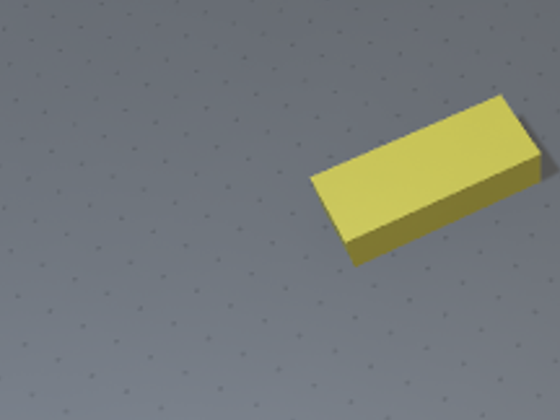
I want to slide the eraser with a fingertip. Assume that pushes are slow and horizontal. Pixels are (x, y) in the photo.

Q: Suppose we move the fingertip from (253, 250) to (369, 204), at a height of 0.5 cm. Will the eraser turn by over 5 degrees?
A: No

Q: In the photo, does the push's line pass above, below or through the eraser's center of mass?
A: Through it

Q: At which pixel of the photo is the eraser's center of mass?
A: (429, 179)

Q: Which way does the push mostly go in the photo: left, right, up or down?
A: right
